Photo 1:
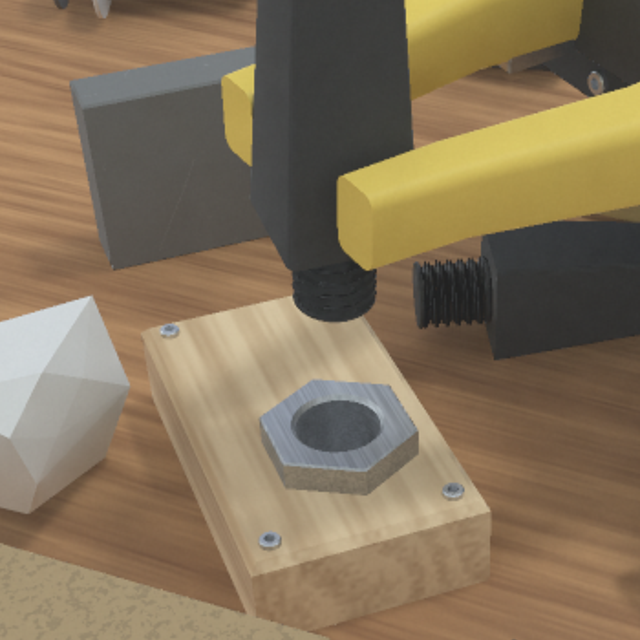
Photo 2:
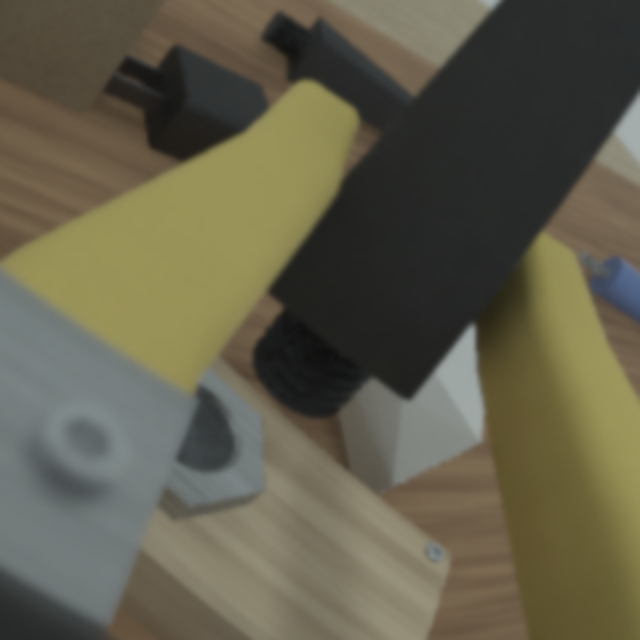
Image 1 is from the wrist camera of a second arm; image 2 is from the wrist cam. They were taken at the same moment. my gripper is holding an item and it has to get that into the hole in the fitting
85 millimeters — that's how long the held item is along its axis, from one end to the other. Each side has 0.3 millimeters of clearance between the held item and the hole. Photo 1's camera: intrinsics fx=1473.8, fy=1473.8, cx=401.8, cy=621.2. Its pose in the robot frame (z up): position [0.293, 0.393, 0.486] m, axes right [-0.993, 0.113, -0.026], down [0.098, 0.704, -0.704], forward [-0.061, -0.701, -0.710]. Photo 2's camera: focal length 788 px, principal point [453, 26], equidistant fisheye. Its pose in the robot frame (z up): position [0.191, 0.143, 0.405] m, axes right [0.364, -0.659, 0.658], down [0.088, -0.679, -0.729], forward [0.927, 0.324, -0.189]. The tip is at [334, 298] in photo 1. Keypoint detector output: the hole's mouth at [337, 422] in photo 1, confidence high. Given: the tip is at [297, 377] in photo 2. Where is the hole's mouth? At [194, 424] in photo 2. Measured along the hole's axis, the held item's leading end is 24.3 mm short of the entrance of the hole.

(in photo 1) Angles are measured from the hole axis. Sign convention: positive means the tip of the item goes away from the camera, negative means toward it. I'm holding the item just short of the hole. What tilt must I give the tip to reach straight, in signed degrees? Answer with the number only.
-5
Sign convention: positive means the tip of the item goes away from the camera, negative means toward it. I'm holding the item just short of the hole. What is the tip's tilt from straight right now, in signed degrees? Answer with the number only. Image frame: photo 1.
5
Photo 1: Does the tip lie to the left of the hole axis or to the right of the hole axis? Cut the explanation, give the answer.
right
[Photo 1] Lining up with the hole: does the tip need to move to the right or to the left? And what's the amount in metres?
left, 0.0010 m
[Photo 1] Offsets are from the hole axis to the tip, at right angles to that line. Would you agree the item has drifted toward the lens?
No
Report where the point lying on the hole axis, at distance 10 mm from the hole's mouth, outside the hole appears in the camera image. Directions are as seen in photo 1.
[334, 380]
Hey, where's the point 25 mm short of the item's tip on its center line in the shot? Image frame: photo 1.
[333, 180]
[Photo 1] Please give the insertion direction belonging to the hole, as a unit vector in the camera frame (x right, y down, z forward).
[0.03, 0.70, 0.71]
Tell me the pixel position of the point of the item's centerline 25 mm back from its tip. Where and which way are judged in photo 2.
[394, 262]
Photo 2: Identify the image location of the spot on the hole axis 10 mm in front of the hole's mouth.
[226, 393]
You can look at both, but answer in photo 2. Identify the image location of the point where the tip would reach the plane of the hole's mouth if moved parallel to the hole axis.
[211, 455]
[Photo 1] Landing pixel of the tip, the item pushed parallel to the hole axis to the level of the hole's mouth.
[341, 403]
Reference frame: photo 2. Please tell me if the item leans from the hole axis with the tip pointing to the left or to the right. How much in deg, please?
right, 5 degrees
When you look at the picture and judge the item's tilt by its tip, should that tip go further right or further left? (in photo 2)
The tip should go further left.
